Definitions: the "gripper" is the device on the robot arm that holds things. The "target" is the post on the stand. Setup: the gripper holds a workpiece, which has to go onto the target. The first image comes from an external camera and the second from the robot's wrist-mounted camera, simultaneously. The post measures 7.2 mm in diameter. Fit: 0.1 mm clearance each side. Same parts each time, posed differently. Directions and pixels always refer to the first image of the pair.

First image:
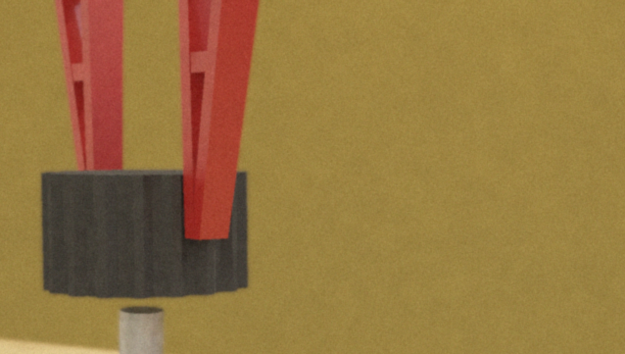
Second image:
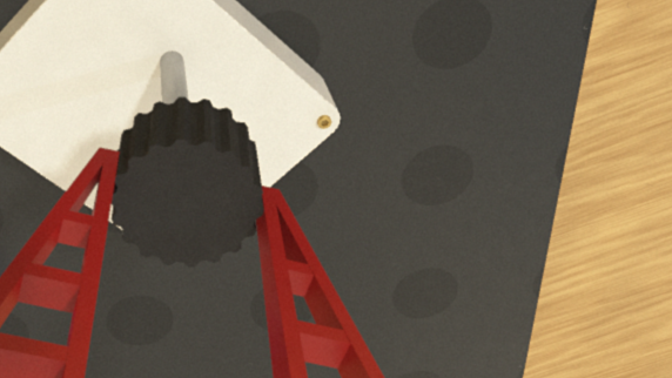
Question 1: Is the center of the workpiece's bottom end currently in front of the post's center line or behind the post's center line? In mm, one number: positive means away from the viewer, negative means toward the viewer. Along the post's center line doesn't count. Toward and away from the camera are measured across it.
-1.1

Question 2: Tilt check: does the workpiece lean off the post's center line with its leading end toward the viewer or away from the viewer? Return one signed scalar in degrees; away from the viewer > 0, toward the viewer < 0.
-3

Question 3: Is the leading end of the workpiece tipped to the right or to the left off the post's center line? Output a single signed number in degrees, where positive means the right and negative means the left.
2

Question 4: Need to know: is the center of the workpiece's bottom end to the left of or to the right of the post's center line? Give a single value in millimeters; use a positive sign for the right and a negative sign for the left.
0.8

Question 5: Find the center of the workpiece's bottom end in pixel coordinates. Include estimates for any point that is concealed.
(147, 286)

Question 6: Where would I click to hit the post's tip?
(141, 309)

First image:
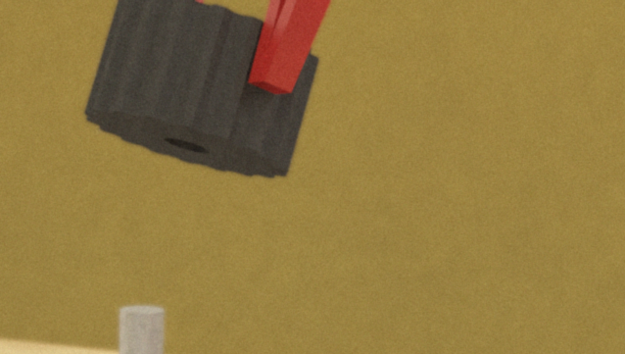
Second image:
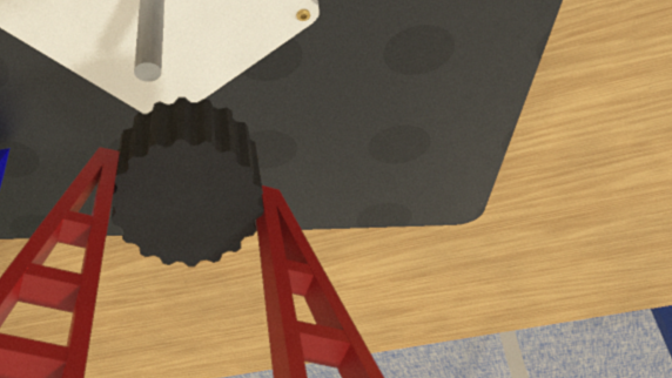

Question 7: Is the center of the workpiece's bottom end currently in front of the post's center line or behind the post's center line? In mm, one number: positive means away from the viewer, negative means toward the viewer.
-8.1

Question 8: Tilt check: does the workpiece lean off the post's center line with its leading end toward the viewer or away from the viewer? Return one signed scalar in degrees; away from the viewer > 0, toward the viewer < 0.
-14

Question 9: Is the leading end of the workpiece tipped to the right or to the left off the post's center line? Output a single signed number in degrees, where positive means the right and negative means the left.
-15

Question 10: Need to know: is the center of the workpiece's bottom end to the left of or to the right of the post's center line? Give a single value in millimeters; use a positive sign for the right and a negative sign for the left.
6.8

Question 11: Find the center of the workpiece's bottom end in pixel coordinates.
(187, 145)

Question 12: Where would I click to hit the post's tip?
(141, 309)

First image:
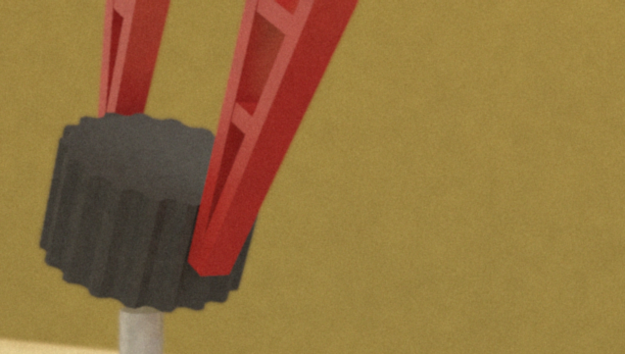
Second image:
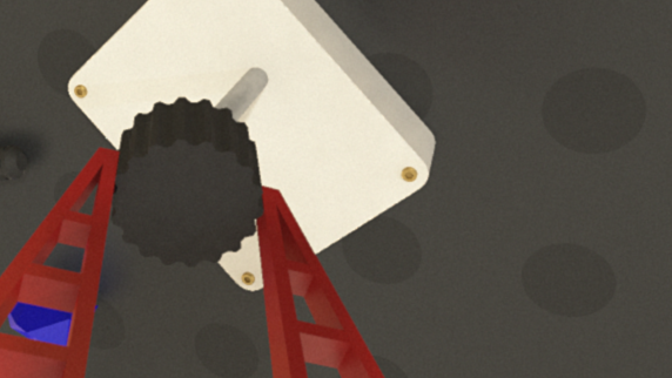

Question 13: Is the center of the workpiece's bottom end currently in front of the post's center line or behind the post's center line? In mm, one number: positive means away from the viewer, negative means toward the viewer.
0.0

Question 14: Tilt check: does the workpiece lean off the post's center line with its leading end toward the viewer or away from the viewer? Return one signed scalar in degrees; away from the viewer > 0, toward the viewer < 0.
19

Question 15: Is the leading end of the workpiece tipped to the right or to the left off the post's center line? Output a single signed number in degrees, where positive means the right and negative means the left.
-10

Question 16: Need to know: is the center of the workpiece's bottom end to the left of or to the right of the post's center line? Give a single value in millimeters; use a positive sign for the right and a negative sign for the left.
-0.1

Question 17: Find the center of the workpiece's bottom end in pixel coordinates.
(142, 259)

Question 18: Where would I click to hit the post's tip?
(141, 309)
